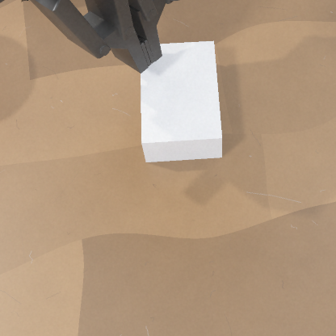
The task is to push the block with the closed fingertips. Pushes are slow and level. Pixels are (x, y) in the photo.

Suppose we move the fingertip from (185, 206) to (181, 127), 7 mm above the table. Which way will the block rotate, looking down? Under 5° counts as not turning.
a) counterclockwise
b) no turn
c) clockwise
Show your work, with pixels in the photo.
In the photo, it goes mostly up.
The center of mass is at (180, 100). Projected to the push's height, it's at (181, 104).
The push's line passes through the center of mass.
Pushing up, through the center of mass, slides it with almost no turn.
Answer: b
